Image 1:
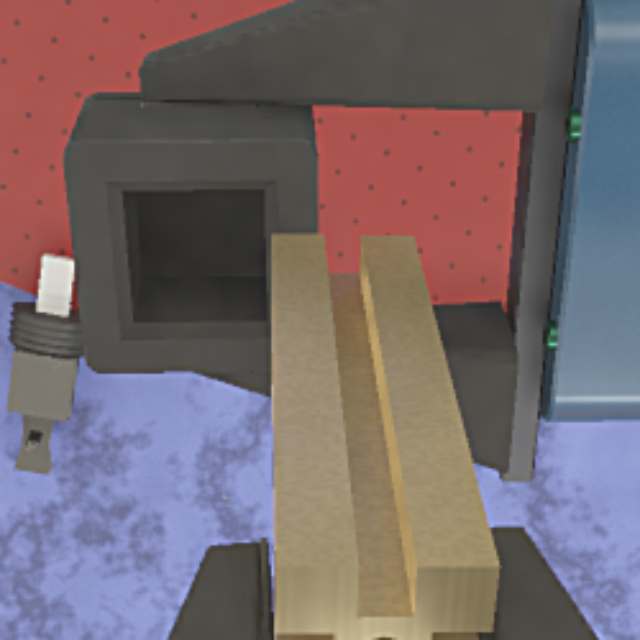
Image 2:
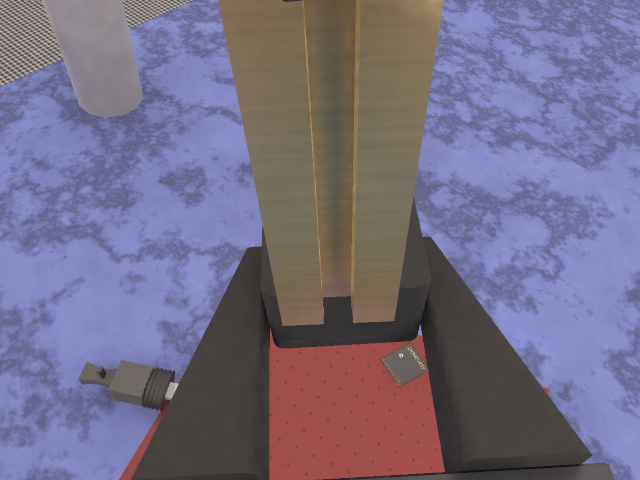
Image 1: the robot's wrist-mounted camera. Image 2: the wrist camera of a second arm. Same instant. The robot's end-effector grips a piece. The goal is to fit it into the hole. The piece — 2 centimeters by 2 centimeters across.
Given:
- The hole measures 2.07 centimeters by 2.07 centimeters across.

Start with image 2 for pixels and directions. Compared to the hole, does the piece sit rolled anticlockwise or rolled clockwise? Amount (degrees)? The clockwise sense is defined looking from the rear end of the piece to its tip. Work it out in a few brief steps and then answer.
Across its tip, its midline runs from (283,279) to (388,274)
Matched to the hole, that would run from (283,280) to (388,273)
So it's rolled about 1° clockwise
Final answer: 1 deg clockwise
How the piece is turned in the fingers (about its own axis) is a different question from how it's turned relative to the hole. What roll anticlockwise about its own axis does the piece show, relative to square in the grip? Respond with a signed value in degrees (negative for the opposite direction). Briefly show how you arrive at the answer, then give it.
Across its tip, its midline runs from (283,279) to (388,274)
Square in the fingers, that would run from (283,282) to (387,271)
So it's rolled about 4° clockwise
Final answer: -4
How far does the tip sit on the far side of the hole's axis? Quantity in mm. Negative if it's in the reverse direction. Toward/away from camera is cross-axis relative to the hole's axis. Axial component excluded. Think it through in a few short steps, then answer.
Image 2: tip at (335,276), hole at (340,223)
Image 1: tip at (340,301), hole at (196,262)
Let g be the gap along the axis, d the offset away from image 2's camera, and s the offset to the right in image 2
s ≈ -1.2 mm
In image 2 it looks -10.1 mm out along the axis: 0.64 g + 0.77 d + 0.01 s = -10.1
In image 1 it looks 21.1 mm across the axis (right is positive): -0.99 d - 0.1 s = 21.1
Solving: g = 9.7 mm, d = -21.2 mm
Final answer: -21.2
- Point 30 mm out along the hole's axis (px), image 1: (186,350)
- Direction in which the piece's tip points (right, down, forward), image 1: [-0.04, -0.56, 0.82]
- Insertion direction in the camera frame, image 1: [-0.04, -0.56, 0.82]
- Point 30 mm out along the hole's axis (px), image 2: (339,120)
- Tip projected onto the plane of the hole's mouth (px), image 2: (336,303)
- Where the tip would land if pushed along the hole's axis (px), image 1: (337,276)
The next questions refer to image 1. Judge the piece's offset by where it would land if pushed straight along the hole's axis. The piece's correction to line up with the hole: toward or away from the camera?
Toward
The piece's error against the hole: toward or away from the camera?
Away
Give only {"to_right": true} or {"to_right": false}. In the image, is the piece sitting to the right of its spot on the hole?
{"to_right": true}
